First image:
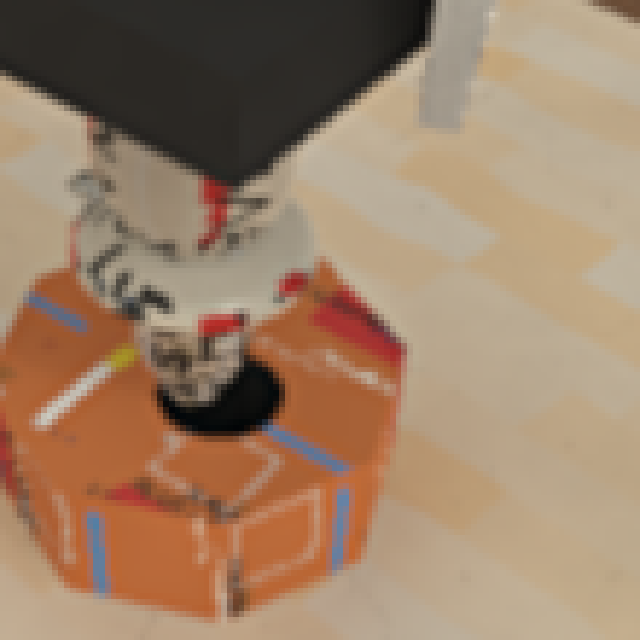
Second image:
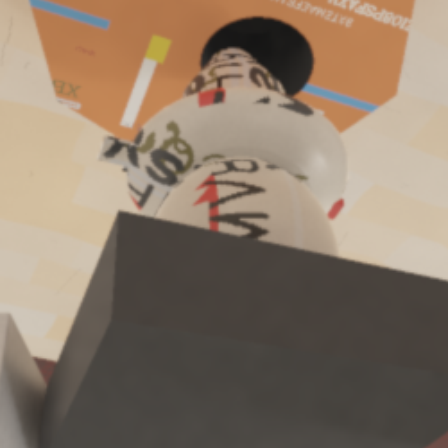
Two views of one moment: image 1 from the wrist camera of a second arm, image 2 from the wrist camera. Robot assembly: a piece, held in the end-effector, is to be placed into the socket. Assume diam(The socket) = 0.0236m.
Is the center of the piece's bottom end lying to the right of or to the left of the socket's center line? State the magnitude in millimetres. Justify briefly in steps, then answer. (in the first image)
Tip at (192,386), socket at (220,393)
Gap along the axis ≈ 0.3 mm
Pushed straight in, it lands at (192,388)
Its miss has a component of 27.6 px to the left
Scale that way ≈ 5.51 px/mm
Offset = 27.6 / 5.51 = 5.0 mm
Answer: left, 5.0 mm
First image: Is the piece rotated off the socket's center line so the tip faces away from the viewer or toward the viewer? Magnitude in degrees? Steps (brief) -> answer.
If it were straight, the piece would be seen about 47° from end-on
It's seen about 47° from end-on
Its rear end leans 47 - 47 = 0°
Answer: 0°
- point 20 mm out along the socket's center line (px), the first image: (220,304)
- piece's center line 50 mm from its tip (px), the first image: (196,138)
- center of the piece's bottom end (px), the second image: (231,65)
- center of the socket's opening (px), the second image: (257,64)
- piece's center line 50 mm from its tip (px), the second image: (242,261)
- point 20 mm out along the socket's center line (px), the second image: (260,133)
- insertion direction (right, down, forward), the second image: [-0.04, -0.82, 0.58]
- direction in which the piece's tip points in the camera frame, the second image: [-0.06, -0.81, 0.58]
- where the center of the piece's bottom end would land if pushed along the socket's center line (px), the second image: (231,65)
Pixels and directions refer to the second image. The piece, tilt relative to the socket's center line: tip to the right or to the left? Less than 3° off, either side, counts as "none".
none
